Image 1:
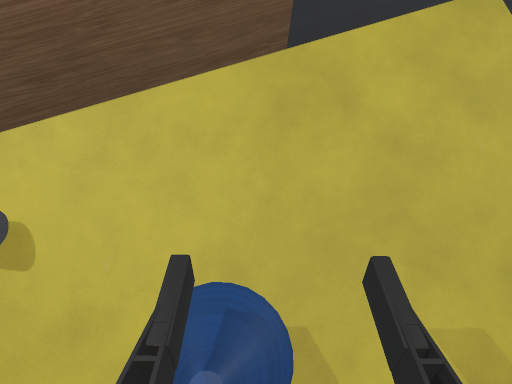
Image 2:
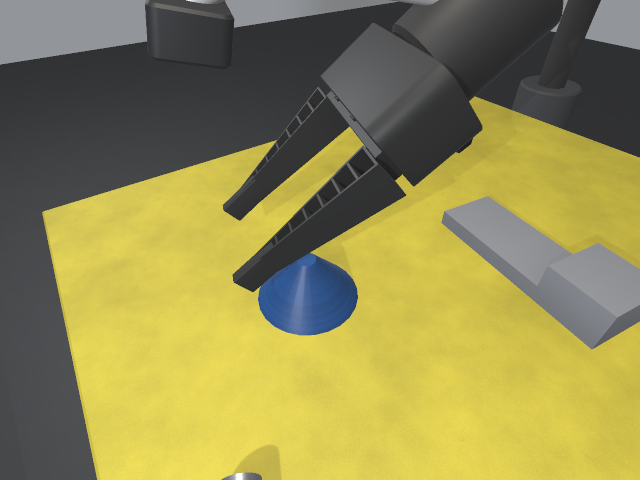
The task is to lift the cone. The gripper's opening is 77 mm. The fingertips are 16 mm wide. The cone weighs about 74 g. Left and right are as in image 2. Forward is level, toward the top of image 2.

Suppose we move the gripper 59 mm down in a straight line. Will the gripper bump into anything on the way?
Yes
